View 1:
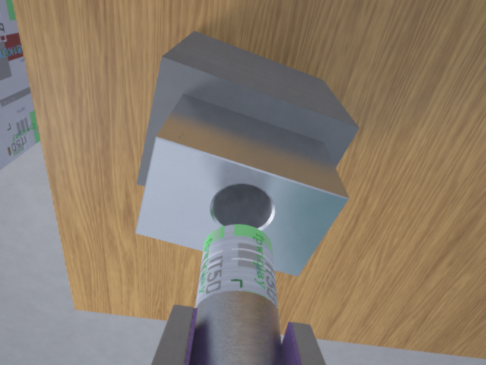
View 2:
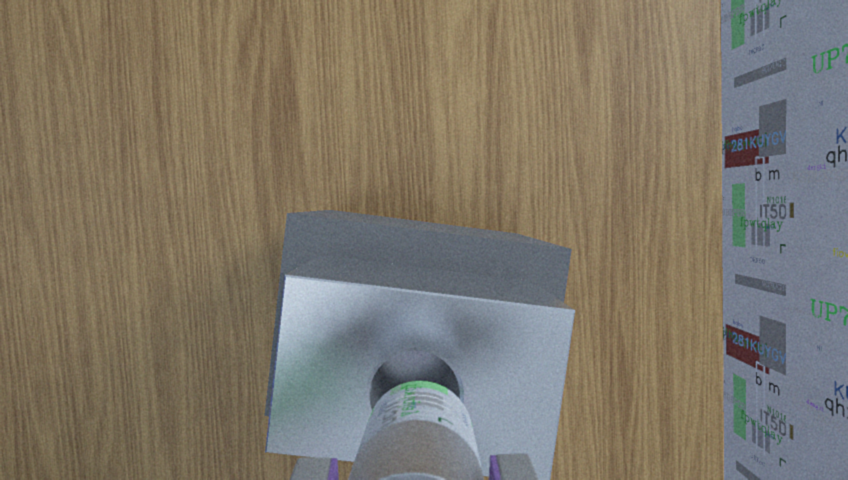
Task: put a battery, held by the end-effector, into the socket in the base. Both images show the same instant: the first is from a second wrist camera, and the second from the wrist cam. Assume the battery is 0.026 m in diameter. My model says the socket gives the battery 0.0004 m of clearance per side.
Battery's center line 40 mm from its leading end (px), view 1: (235, 359)
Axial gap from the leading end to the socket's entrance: 23.8 mm
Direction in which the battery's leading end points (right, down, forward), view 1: [0.00, -0.60, 0.80]
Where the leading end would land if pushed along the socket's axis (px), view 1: (240, 209)
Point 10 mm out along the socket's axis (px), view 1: (241, 225)
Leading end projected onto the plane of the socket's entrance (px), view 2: (418, 396)
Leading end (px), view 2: (419, 433)

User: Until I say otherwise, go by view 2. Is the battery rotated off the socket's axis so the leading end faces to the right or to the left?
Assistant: Right

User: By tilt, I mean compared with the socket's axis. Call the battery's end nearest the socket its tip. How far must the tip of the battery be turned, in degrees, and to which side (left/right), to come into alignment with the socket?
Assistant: 2 degrees, left
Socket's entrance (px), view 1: (242, 210)
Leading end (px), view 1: (238, 248)
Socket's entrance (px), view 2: (414, 396)

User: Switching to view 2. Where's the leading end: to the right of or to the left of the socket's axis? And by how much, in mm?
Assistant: Right, 1.1 mm

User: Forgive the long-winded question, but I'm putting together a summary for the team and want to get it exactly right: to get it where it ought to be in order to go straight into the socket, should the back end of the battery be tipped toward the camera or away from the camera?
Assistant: Away

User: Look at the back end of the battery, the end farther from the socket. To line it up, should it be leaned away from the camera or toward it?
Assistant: Away
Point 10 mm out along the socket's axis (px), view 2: (415, 410)
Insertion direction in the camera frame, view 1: [0.02, -0.53, 0.85]

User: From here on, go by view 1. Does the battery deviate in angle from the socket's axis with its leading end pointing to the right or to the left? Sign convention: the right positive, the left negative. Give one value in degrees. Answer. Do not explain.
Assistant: -1
